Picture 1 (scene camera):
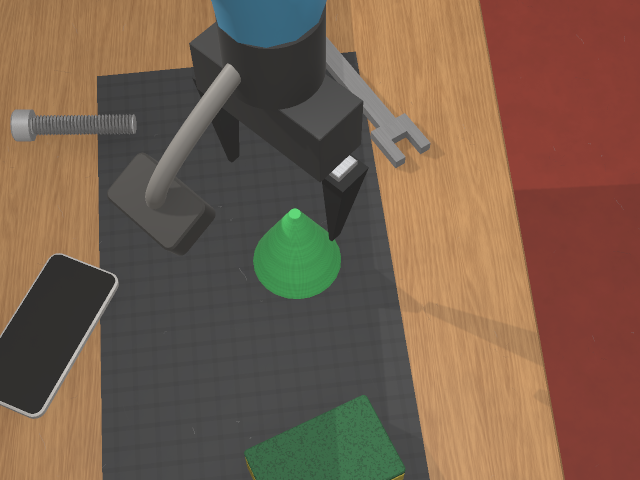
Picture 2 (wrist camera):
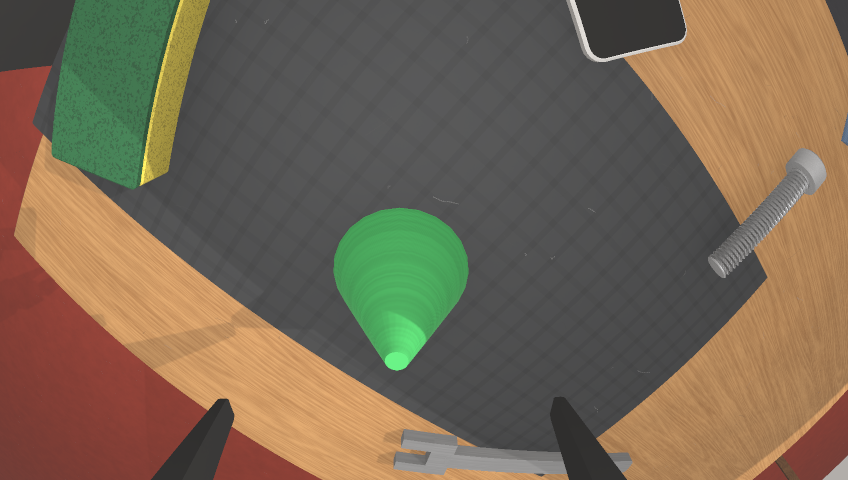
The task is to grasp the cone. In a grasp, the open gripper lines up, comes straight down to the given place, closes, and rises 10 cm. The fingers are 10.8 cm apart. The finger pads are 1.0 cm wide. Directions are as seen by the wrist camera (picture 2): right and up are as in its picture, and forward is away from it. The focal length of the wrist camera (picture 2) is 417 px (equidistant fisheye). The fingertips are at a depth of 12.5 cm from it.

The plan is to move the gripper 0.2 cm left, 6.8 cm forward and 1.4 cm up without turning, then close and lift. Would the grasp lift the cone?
Yes.
